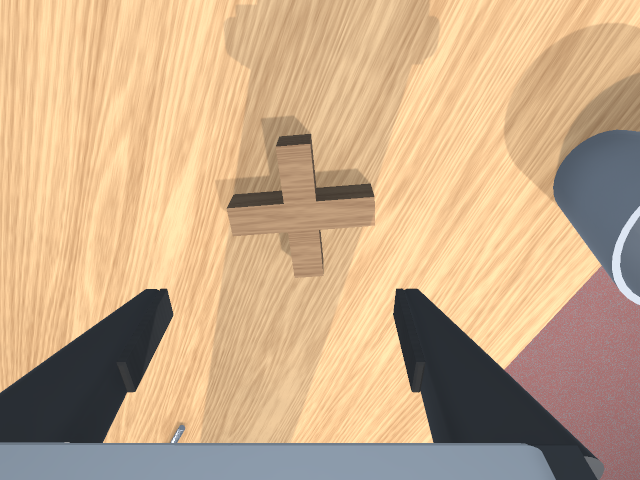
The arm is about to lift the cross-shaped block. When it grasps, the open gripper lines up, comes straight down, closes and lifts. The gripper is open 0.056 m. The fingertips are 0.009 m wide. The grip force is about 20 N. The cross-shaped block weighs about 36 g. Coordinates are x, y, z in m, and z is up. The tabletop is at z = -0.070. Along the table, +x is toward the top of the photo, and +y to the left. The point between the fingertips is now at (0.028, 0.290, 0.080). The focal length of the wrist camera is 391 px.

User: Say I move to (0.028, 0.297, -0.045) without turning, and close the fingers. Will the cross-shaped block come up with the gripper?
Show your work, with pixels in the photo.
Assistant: Open fingertips: (237, 152) and (342, 151)
Their height above the table: 0.025 m
Way in: clear.
Between the pads: nothing. They close 0.004 m short of it.
Answer: No

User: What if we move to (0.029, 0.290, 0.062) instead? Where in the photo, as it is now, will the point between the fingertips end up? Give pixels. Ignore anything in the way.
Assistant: (288, 258)

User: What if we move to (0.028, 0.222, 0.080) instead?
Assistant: (553, 301)

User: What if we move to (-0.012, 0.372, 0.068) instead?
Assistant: (44, 374)

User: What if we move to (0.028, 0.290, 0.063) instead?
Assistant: (287, 265)

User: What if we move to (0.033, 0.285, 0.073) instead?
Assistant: (302, 269)

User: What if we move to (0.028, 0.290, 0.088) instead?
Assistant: (279, 323)

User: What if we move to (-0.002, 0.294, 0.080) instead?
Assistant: (275, 382)

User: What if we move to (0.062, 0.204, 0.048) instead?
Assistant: (596, 131)
